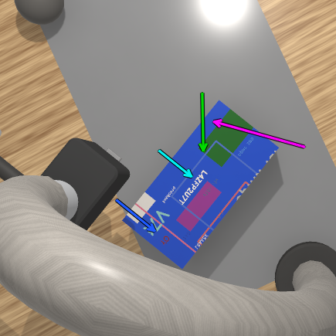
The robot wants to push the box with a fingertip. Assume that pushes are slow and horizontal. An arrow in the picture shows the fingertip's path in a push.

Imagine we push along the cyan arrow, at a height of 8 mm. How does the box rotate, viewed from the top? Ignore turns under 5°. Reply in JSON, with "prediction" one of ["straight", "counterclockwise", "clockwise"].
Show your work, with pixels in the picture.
The push goes from (159, 150) to (191, 176).
In the picture, it goes mostly right.
The center of mass is at (202, 183).
The push's line passes through the center of mass.
Pushing right, through the center of mass, slides it with almost no turn.
Answer: {"prediction": "straight"}
